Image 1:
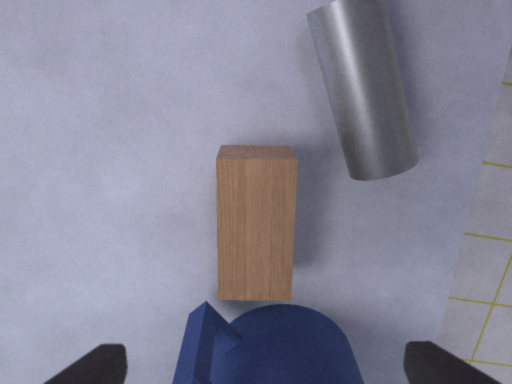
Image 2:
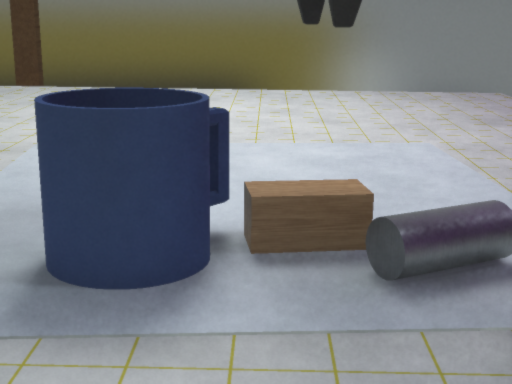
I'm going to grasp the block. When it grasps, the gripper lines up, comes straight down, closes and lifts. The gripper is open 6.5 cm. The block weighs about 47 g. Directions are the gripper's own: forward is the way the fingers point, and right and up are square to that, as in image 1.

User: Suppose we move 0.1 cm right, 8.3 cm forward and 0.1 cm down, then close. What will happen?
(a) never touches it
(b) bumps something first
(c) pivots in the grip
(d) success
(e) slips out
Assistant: a

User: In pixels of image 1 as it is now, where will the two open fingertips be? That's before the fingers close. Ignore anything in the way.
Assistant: [185, 228] and [336, 227]

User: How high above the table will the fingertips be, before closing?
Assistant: 4.0 cm
